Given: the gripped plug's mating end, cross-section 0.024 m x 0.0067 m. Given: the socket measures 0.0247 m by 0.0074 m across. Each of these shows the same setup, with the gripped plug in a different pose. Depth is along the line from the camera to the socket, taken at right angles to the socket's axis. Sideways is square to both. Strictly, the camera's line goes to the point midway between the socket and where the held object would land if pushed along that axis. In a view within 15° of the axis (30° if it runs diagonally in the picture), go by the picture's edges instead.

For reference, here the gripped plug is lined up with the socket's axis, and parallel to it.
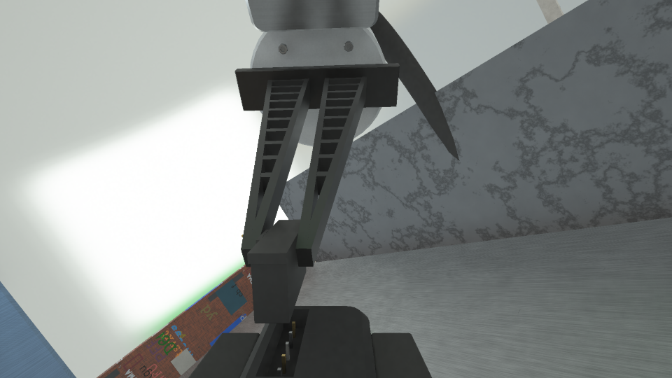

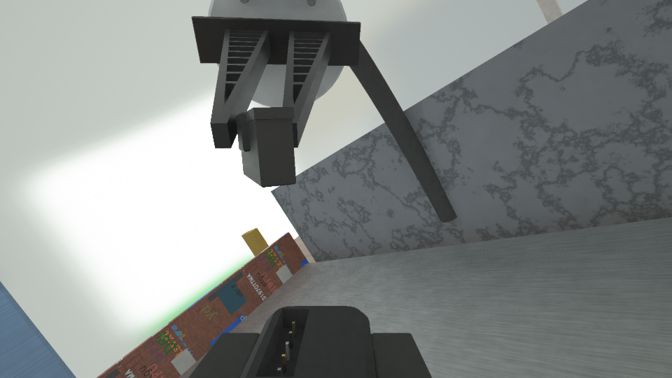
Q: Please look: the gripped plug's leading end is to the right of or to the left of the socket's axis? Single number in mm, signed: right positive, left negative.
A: -3

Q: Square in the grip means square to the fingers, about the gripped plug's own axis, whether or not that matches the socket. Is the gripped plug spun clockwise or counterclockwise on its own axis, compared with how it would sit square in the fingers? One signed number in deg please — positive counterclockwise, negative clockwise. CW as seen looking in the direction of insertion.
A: 17.5

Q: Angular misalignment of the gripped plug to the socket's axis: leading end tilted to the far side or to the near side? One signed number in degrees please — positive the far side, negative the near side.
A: 1.7

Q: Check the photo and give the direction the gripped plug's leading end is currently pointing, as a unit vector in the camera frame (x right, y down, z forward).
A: [0.05, 0.98, 0.17]

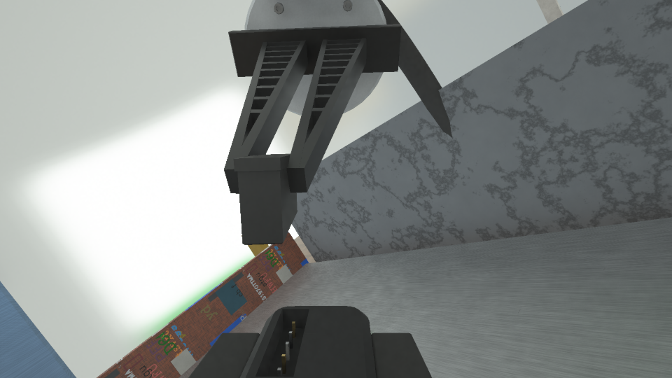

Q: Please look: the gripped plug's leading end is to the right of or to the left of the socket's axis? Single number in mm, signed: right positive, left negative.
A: -1

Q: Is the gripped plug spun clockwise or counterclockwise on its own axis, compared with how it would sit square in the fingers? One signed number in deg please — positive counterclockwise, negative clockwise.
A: 3.8

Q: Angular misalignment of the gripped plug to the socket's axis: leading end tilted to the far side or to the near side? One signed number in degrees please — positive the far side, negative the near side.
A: 0.0

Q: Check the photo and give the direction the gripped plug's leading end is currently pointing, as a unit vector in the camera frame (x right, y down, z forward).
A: [0.02, 0.99, 0.14]

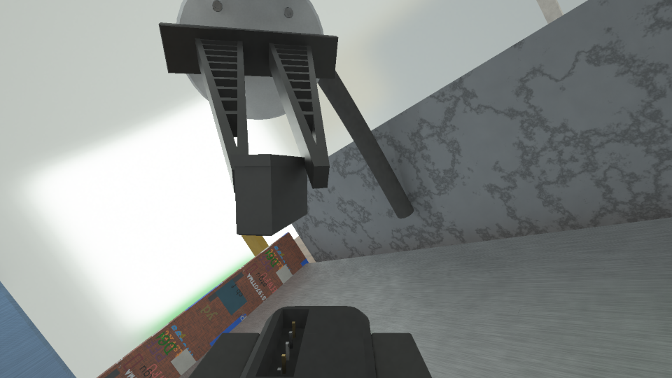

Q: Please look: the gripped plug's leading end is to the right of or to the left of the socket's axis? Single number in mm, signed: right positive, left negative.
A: -1

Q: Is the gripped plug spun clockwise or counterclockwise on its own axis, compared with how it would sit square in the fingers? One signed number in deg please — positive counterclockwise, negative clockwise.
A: -25.1

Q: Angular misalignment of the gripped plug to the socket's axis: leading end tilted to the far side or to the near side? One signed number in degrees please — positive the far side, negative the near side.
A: -3.2

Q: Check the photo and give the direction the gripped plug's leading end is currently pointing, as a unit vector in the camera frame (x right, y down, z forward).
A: [0.00, 1.00, 0.08]

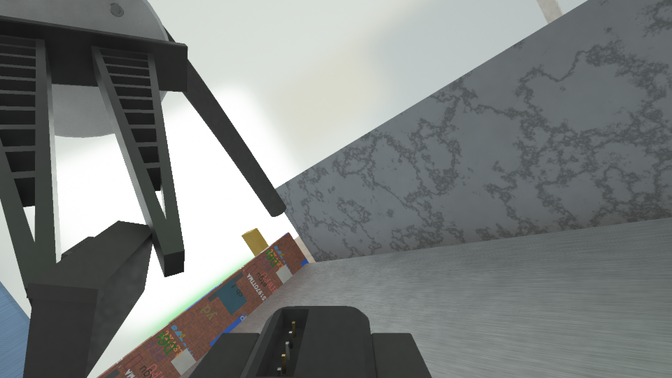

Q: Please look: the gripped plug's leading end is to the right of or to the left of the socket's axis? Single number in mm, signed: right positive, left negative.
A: -33

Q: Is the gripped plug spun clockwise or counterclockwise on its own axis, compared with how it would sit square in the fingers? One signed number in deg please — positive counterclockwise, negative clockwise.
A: -25.7

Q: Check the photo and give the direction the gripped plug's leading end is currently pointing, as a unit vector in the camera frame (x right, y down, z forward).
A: [-0.25, 0.96, 0.13]

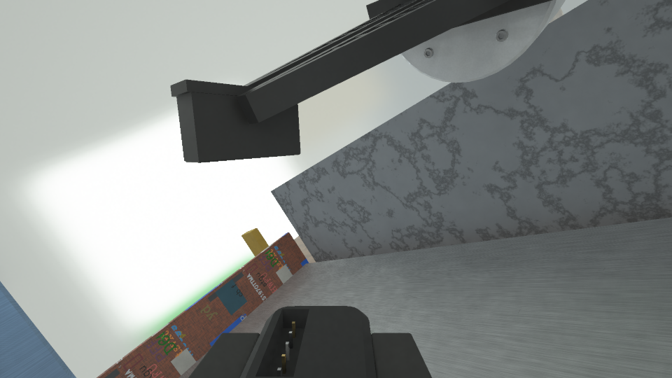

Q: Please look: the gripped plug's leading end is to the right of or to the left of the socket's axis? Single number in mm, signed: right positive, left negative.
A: -6

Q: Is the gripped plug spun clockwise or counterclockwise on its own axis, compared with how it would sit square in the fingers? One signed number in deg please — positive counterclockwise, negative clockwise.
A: 0.0

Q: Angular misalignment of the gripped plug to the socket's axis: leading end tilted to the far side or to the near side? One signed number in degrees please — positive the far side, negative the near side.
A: 1.1

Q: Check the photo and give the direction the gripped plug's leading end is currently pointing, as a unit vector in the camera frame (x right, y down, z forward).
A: [0.04, 0.99, 0.16]

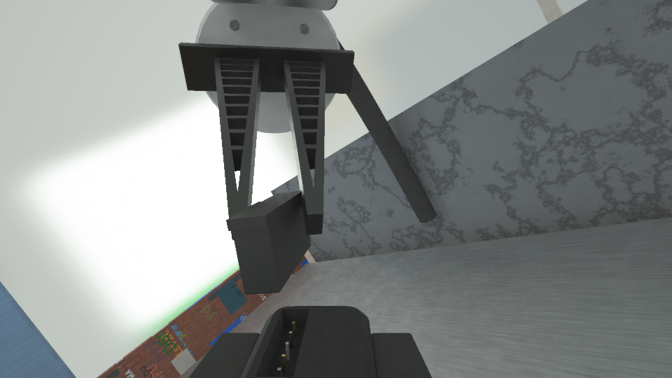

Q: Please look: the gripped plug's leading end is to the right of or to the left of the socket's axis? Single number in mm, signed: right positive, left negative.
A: 0

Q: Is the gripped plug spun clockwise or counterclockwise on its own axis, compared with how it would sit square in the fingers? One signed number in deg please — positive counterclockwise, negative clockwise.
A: -19.8

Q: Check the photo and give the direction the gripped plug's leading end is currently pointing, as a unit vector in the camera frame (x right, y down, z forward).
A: [0.15, 0.98, 0.14]

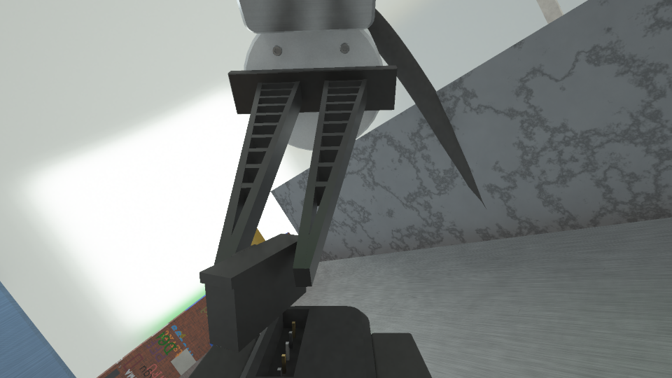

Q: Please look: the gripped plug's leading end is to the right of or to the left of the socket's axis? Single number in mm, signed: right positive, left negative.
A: -4

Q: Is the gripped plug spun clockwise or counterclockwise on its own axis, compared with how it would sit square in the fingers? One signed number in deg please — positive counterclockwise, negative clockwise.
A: -21.7

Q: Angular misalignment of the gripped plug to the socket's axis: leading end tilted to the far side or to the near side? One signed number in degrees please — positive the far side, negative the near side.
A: 0.0

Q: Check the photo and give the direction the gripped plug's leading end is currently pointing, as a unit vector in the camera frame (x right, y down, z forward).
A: [0.02, 0.99, 0.14]
